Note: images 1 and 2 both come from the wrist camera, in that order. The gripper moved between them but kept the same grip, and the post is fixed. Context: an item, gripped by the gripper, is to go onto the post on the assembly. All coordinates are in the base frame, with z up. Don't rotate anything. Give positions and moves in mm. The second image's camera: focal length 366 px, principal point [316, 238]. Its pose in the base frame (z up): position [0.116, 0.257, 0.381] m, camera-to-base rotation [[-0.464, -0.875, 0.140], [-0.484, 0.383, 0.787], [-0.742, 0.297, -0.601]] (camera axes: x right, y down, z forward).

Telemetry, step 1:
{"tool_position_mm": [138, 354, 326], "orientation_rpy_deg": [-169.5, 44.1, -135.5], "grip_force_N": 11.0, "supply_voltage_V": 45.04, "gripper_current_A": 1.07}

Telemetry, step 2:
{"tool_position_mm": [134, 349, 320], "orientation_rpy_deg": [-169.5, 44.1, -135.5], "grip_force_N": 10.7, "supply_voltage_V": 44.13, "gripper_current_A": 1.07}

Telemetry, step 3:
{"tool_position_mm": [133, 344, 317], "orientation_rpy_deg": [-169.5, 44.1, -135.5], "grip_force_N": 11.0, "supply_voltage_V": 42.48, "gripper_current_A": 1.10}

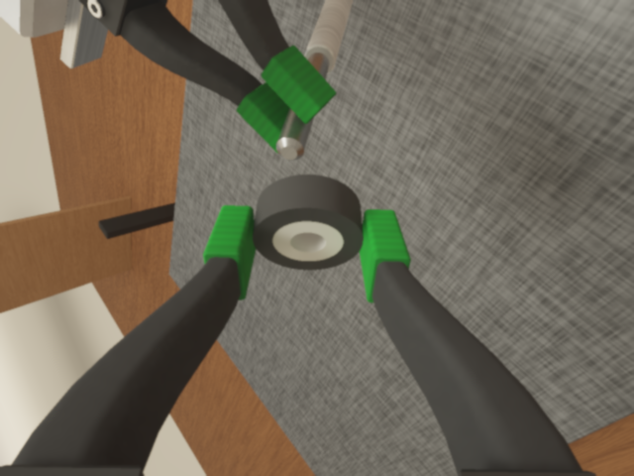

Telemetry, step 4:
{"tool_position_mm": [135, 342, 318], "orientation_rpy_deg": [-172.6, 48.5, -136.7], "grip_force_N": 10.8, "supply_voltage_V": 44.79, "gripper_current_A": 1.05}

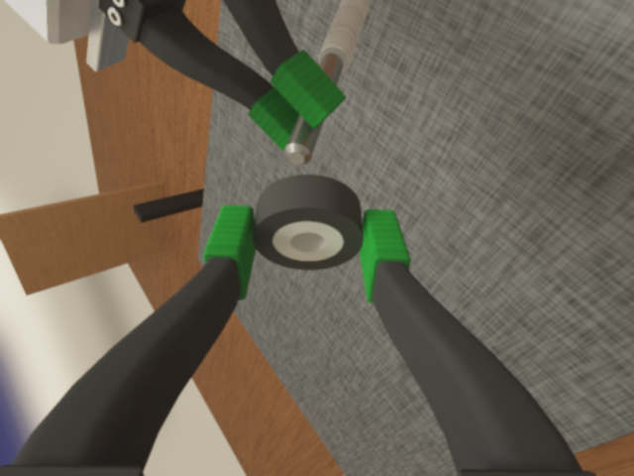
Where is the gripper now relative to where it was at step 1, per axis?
[-3, -12, -8]
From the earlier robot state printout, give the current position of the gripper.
[135, 342, 318]
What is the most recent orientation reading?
[-172.6, 48.5, -136.7]
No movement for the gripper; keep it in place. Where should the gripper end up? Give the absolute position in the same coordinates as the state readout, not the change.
[135, 342, 318]
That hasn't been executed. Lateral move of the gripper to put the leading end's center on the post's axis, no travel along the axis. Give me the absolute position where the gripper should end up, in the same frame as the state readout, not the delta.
[141, 348, 323]
